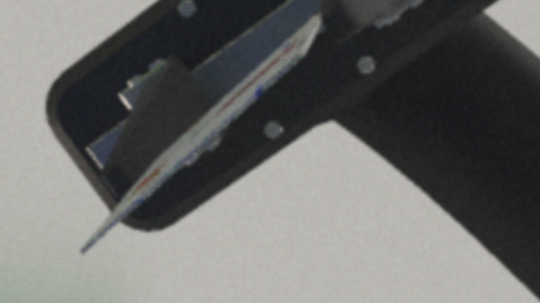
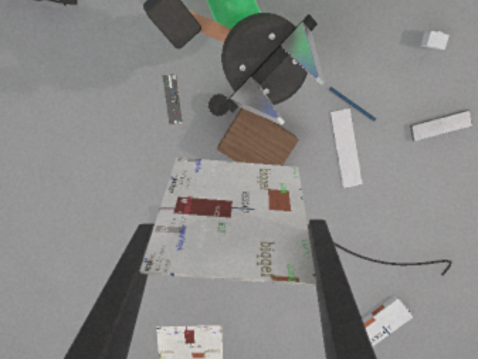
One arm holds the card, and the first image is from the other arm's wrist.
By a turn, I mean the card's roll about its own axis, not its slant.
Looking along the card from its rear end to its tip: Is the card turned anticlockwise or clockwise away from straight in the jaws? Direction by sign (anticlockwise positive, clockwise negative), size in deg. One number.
-7

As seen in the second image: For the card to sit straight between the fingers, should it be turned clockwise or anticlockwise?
anticlockwise

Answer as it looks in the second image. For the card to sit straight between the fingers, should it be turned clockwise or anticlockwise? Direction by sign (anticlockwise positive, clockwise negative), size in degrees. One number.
7

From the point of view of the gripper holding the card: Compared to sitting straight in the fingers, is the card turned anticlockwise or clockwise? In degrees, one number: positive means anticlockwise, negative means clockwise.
-7
